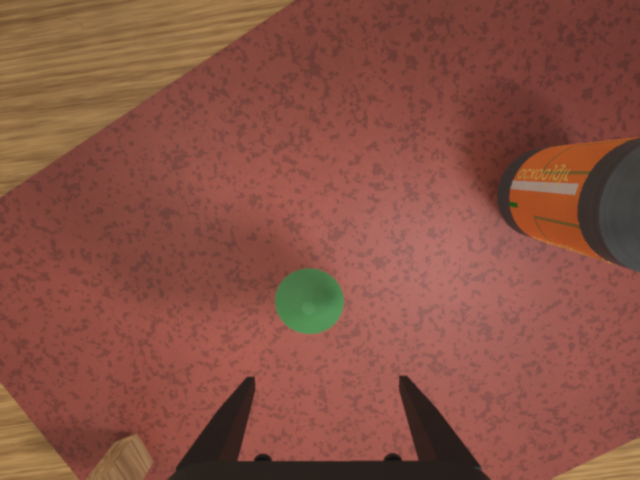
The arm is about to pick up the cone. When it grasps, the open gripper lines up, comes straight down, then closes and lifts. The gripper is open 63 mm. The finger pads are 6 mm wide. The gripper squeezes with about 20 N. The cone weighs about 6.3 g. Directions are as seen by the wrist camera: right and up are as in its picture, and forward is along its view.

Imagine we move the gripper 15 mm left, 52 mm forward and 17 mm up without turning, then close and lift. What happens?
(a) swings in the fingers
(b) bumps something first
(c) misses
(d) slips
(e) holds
c

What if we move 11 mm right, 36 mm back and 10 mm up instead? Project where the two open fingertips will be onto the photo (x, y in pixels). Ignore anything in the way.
(268, 394) and (452, 393)

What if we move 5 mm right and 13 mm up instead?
(267, 354) and (411, 353)

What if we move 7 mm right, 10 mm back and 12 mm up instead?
(268, 362) and (421, 361)

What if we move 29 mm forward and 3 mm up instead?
(265, 354) and (386, 353)

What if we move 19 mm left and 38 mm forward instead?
(231, 355) and (348, 354)

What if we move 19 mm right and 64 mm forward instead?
(305, 342) and (408, 341)

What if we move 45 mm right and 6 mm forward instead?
(356, 377) and (495, 377)

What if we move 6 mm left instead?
(242, 382) and (386, 381)
